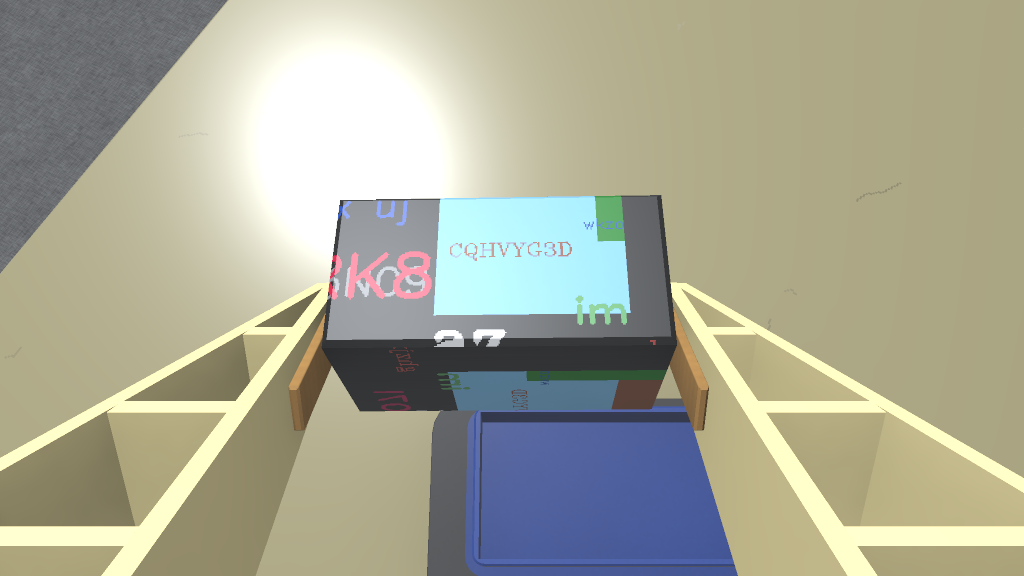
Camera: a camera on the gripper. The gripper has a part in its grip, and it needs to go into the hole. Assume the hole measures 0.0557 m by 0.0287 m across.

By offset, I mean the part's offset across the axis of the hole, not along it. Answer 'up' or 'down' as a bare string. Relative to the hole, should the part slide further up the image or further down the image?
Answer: down
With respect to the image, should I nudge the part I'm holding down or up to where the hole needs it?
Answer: down
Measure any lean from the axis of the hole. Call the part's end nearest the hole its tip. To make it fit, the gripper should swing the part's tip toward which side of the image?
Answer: Left
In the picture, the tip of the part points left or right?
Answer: right
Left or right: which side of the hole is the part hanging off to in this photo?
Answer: left
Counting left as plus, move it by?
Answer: -23 mm
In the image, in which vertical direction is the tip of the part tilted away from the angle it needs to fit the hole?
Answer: Down
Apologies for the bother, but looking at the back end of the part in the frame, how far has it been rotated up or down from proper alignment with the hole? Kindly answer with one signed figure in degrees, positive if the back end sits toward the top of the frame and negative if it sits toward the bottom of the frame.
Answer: +7°
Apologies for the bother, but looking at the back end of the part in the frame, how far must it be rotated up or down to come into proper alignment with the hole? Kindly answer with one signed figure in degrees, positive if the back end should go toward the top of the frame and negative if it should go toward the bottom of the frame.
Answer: -7°
